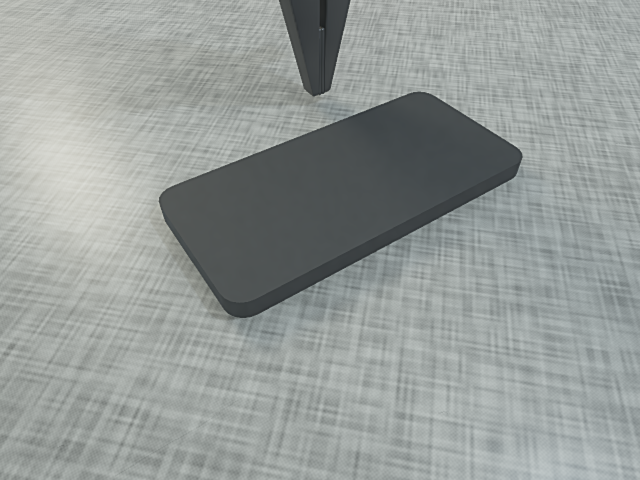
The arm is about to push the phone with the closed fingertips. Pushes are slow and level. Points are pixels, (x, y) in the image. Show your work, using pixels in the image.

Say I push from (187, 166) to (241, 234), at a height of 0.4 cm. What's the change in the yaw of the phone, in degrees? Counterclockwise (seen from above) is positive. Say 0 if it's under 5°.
Center of mass: (348, 182)
Looking along the push, its line passes 5.7 cm right of the center of mass.
Pushing on the right turns it counterclockwise.
Answer: 23
